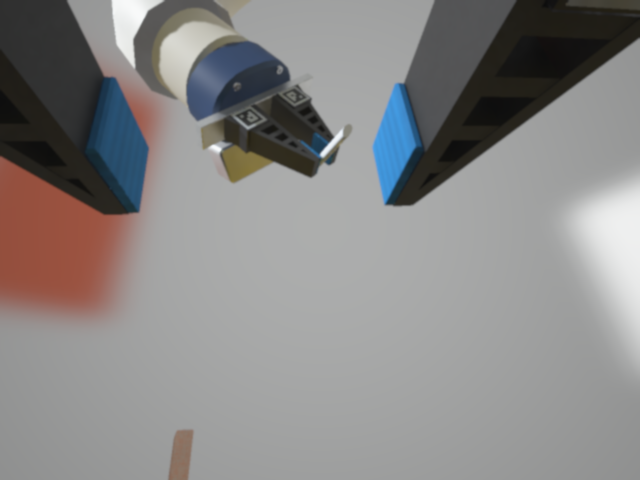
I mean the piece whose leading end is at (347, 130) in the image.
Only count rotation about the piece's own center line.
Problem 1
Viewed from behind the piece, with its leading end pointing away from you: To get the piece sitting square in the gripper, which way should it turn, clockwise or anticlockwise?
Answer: Anticlockwise
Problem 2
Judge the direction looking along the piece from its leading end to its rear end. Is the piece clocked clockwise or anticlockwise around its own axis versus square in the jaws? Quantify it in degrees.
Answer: Anticlockwise, 18.4°
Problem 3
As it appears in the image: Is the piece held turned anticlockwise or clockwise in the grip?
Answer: Anticlockwise
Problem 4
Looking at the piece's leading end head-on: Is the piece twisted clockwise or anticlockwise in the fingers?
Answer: Anticlockwise
